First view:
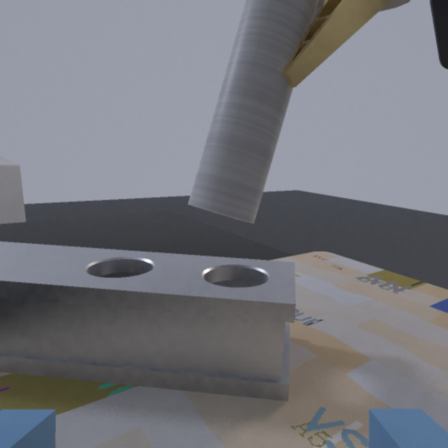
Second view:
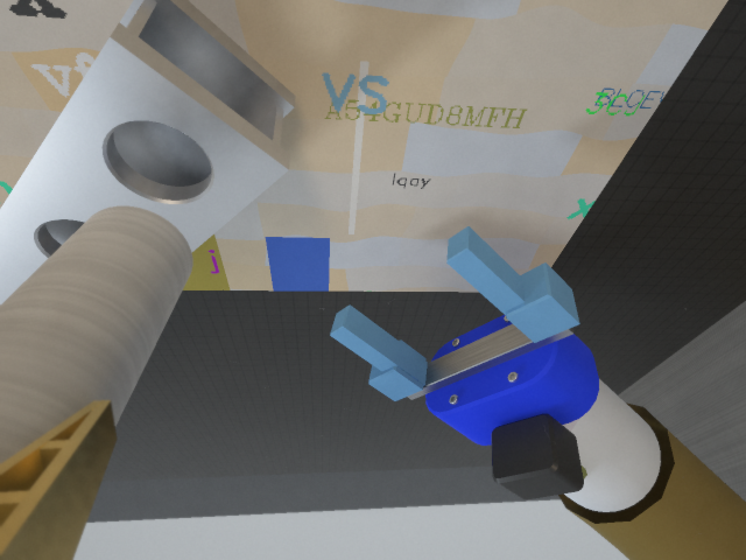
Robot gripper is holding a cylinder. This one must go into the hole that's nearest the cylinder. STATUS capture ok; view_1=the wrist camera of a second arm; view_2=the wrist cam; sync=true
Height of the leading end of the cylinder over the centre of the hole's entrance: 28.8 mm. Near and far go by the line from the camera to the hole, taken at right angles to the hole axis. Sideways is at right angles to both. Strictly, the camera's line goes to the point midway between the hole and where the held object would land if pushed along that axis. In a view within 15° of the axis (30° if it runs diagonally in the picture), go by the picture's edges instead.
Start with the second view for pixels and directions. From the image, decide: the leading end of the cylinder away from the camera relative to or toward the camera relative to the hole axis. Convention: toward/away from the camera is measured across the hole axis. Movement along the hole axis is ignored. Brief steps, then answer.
The second view: leading end at (138, 253), hole at (160, 166)
The first view: leading end at (221, 214), hole at (236, 275)
Let g be the gap along the axis, d the offset away from the second view's camera, and s the offset to the right in the second view
s ≈ 2.1 mm
In the second view it looks 25.3 mm out along the axis: 0.68 g + 0.73 d - 0.01 s = 25.3
In the first view it looks 26.1 mm out along the axis: 0.94 g - 0.04 d - 0.33 s = 26.1
Solving: g = 28.8 mm, d = 7.8 mm
Answer: Away
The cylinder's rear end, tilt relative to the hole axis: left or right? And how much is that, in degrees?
Left, 9 degrees
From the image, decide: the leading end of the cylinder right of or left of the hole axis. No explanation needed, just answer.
Right
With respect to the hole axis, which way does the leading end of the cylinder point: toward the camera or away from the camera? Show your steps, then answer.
If it were straight, the cylinder would be seen about 53° from end-on
It's seen about 38° from end-on
Its rear end leans 53 - 38 = 15° toward the camera, so its leading end points away from the camera
Answer: Away
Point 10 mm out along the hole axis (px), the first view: (236, 254)
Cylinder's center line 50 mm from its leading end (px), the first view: (253, 102)
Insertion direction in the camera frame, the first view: [-0.04, 0.97, 0.25]
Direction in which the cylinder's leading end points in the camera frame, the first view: [-0.28, 0.96, 0.04]
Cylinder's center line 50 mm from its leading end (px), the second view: (40, 390)
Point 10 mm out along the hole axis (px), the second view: (152, 188)
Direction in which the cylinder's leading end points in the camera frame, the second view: [-0.07, -0.57, 0.82]
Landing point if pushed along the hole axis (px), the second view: (161, 185)
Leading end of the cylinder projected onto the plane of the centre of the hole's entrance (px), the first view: (219, 276)
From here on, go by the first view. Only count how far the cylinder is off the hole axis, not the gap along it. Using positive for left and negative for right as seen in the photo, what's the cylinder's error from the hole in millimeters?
+7.5 mm
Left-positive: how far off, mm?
7.5 mm
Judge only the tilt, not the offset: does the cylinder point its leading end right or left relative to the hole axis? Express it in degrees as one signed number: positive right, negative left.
-14
